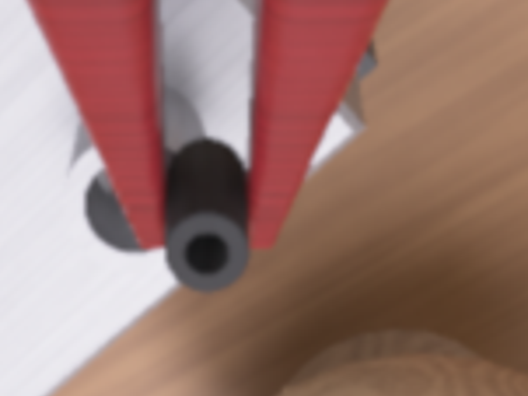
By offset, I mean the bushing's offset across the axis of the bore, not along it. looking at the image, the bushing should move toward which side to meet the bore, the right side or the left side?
the left side
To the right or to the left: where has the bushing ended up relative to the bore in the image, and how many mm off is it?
To the right, 6.1 mm
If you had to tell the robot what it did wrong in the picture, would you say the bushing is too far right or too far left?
I'd say it's too far right.
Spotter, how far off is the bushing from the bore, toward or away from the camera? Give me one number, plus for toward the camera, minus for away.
+4.0 mm
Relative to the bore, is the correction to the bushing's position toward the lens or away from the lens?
Away from the lens
